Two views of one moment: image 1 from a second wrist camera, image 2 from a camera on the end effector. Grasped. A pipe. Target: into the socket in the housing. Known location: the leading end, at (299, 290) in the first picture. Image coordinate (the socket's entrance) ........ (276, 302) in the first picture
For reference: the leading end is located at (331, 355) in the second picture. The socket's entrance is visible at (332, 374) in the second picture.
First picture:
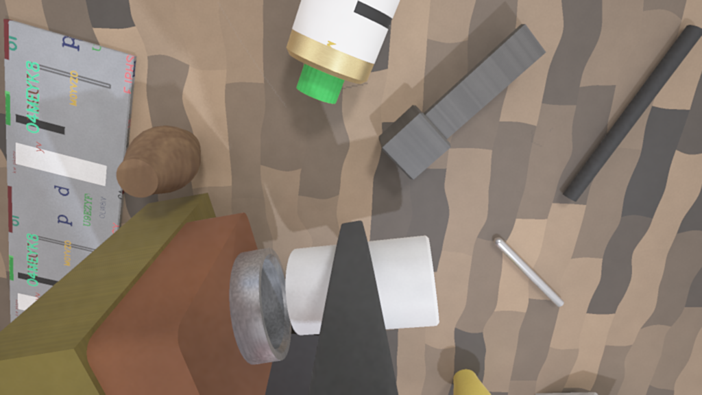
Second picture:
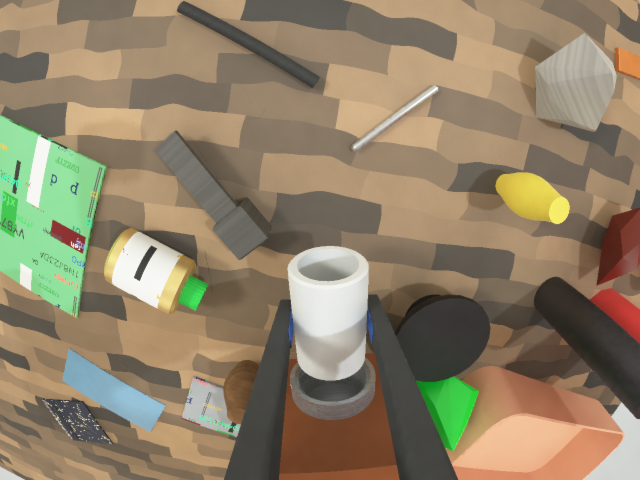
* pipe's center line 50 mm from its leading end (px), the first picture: (415, 280)
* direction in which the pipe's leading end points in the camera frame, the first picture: [-0.98, 0.12, 0.15]
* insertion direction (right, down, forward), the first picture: [-0.98, 0.17, 0.06]
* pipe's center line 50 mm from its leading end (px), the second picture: (328, 278)
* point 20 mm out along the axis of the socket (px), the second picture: (330, 345)
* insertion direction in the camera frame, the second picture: [0.06, 0.93, 0.35]
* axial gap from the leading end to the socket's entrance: 9 mm
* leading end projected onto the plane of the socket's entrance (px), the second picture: (331, 367)
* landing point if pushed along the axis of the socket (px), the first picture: (278, 294)
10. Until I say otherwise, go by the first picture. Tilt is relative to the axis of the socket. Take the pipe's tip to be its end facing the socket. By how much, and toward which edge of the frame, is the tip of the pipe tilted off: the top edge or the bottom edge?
4° toward the top edge
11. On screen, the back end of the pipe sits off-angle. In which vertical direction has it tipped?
Down
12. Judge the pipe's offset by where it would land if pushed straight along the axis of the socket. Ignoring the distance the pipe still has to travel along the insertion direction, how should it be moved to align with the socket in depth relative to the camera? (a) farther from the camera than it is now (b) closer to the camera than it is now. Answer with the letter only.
b
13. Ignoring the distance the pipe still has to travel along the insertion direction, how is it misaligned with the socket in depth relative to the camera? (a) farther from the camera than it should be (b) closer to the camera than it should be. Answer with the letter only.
a
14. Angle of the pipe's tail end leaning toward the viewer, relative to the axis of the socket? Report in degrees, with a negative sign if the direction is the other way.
5
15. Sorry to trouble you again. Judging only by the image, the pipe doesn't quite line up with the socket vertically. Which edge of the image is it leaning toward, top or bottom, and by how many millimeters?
Top, 3 mm
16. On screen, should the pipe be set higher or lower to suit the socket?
lower
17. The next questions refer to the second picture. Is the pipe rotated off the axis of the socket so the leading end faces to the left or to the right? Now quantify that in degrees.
left, 1°
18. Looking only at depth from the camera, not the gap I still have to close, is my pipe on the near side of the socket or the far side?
It's on the far side.
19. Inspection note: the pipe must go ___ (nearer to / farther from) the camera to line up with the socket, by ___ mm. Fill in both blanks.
Nearer to, 6 mm
